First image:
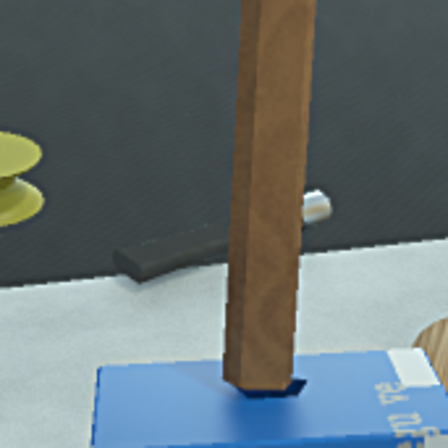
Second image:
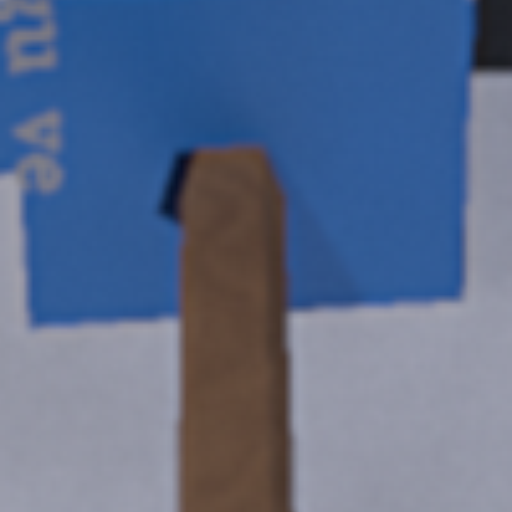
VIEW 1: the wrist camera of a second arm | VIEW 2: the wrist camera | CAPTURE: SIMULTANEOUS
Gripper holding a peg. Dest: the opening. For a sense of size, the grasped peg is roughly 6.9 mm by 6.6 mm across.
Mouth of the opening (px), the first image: [270, 386]
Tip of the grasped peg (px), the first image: [258, 384]
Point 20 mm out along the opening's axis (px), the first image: [263, 181]
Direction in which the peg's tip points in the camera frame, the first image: [-0.06, 0.97, 0.23]
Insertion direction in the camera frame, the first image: [0.03, 0.93, 0.37]
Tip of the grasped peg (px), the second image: [232, 183]
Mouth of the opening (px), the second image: [212, 192]
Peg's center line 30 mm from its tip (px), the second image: [234, 477]
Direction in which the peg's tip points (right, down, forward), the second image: [0.00, -0.65, 0.76]
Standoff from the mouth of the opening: 1 mm
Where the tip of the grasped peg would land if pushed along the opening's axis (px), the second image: [231, 178]
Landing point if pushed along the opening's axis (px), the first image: [258, 390]
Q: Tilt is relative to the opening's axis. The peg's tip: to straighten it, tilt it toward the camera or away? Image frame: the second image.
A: Away, by 7°.
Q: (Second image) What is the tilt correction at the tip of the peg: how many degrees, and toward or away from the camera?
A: 7° away from the camera
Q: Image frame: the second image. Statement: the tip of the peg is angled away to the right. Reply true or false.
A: true
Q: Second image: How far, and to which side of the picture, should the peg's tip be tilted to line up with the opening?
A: 7° to the left
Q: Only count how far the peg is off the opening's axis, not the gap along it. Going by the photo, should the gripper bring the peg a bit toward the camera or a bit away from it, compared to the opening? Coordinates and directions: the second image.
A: A bit away from the camera, 1 mm.
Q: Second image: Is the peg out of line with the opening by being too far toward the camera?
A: Yes
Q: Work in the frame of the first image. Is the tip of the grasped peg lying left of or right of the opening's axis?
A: Left
